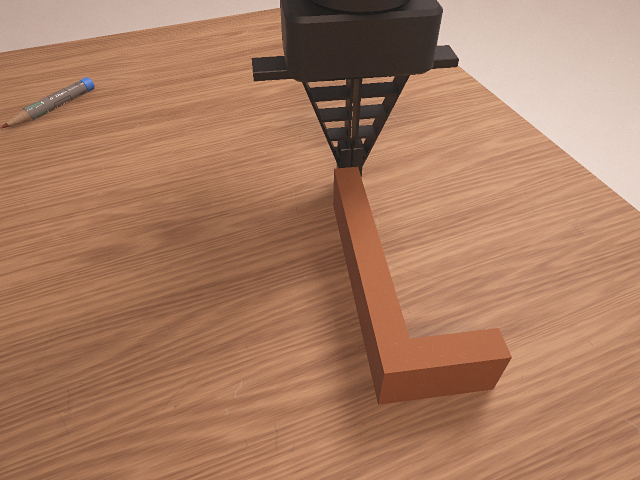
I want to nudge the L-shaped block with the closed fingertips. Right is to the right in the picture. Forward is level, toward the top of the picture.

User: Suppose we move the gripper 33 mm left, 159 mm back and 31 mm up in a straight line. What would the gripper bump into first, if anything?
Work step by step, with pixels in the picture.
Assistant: Path of the gripper's tip: (348, 173) to (297, 332)
Height above the table: 11 mm to 42 mm
After 16 mm, a finger hits the L-shaped block at (346, 168).
Answer: The L-shaped block
